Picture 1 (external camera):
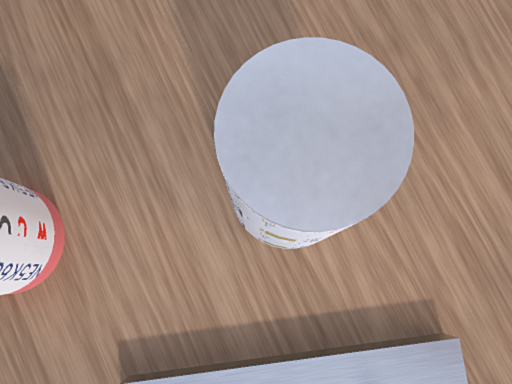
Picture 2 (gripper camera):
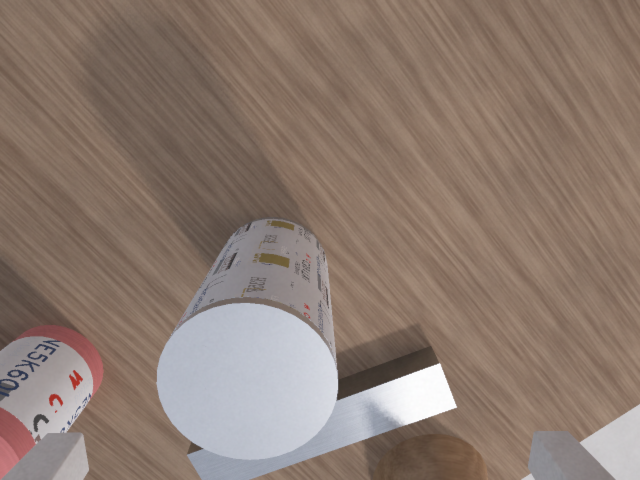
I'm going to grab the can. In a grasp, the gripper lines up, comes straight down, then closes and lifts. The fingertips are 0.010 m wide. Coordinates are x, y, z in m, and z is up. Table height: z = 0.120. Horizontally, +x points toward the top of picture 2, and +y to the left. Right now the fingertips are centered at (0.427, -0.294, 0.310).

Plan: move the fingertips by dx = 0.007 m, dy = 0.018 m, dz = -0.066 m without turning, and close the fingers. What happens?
The fingers miss it, and close on air.

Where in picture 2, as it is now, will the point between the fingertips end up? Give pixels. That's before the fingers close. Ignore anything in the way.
(258, 291)

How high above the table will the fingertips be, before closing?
0.124 m

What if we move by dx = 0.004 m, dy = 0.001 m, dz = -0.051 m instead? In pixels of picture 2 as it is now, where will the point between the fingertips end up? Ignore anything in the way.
(307, 319)

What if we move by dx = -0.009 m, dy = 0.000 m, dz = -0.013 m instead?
(310, 443)
